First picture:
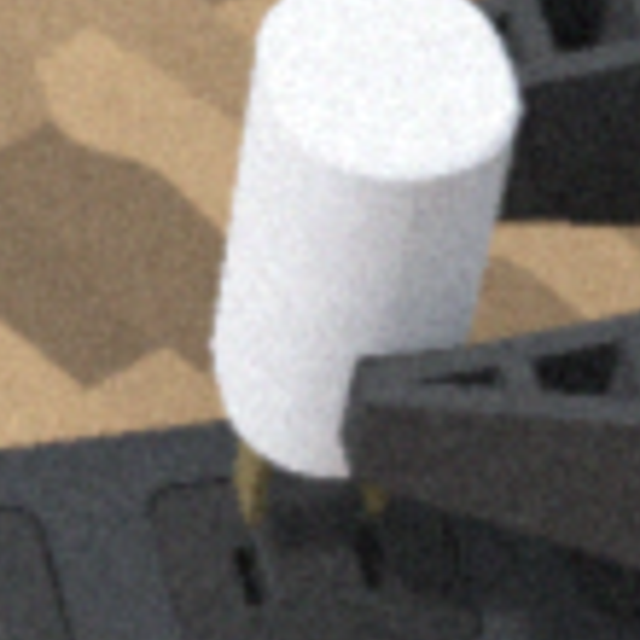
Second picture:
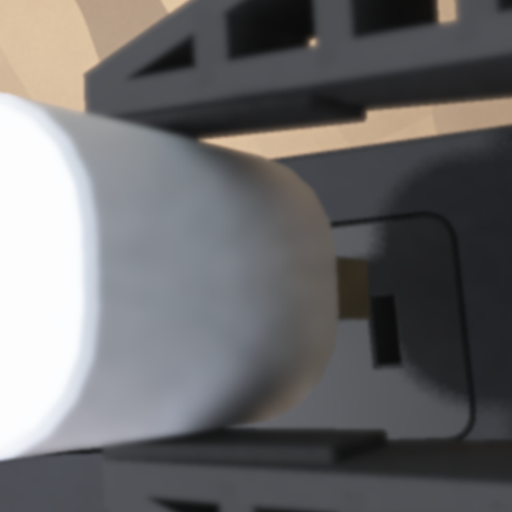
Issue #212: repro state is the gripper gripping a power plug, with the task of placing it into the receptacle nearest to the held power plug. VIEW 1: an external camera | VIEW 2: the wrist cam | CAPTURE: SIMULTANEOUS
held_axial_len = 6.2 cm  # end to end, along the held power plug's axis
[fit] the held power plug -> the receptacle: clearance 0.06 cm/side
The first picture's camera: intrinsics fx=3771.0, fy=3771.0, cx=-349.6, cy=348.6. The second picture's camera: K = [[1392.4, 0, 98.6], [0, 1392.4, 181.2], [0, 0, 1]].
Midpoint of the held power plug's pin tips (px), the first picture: (307, 497)
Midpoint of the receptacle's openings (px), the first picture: (313, 565)
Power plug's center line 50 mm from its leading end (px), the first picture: (371, 162)
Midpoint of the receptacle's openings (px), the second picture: (330, 334)
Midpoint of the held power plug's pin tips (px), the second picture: (307, 292)
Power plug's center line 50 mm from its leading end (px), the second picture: (53, 279)
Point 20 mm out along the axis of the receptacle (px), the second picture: (253, 345)
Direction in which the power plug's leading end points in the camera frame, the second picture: [0.52, 0.09, 0.85]
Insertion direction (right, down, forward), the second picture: [0.52, 0.04, 0.85]
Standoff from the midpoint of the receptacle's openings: 5.3 mm
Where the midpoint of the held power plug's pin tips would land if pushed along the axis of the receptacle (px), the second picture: (325, 290)
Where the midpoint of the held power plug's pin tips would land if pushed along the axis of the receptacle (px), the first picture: (301, 527)

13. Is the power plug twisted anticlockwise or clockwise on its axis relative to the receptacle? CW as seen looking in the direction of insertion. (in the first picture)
Clockwise

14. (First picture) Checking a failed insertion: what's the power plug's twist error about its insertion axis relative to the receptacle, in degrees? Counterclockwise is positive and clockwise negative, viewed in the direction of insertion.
-2°

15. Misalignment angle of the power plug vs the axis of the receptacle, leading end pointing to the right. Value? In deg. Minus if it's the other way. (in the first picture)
1

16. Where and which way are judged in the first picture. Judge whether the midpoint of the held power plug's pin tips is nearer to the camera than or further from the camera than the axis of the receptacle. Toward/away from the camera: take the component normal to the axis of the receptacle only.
Further

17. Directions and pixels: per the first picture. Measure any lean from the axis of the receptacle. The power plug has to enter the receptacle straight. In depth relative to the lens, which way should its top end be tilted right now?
Toward the lens

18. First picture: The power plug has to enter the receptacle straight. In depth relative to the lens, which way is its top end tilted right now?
Away from the lens
